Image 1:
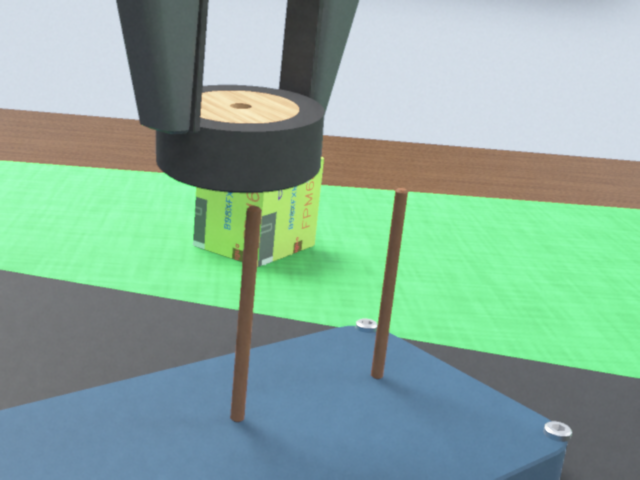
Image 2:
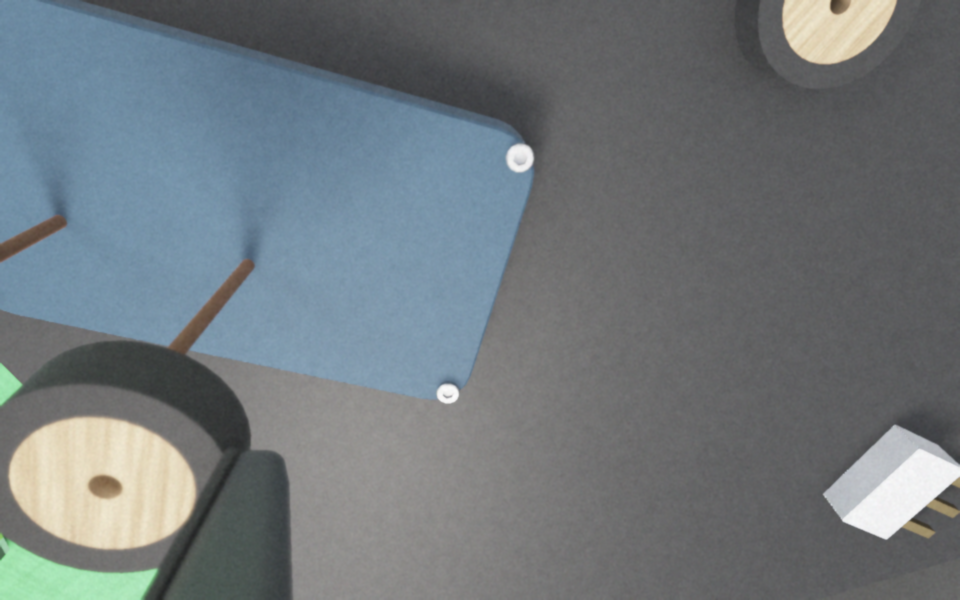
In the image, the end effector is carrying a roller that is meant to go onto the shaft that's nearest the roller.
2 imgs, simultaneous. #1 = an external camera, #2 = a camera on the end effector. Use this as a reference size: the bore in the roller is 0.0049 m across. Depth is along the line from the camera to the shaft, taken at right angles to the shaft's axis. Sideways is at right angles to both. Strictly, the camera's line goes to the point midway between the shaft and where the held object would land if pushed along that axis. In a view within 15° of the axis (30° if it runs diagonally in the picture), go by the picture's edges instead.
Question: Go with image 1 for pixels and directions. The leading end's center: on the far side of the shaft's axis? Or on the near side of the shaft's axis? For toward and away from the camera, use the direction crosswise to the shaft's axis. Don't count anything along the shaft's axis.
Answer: far side
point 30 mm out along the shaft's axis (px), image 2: (46, 506)
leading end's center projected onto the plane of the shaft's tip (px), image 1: (236, 204)

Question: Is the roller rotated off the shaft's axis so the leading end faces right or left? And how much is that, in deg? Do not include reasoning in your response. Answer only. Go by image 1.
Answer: right, 2.2°

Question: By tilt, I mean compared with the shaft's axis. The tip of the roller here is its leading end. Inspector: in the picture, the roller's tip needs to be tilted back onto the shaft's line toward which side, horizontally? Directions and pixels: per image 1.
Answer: Left
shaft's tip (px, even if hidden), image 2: (150, 382)
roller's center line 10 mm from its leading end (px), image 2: (115, 470)
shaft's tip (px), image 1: (254, 207)
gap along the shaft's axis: 9.4 mm
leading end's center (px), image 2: (140, 431)
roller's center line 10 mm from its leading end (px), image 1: (240, 122)
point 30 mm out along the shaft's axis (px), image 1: (265, 75)
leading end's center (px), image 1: (239, 164)
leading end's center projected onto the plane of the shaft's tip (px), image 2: (165, 399)
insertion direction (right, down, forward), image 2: [-0.03, -0.45, 0.89]

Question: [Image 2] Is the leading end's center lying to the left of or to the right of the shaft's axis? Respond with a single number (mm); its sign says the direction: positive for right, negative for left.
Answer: 4.0

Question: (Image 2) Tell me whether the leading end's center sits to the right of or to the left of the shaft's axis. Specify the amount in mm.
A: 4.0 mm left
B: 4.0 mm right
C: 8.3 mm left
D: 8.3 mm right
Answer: B
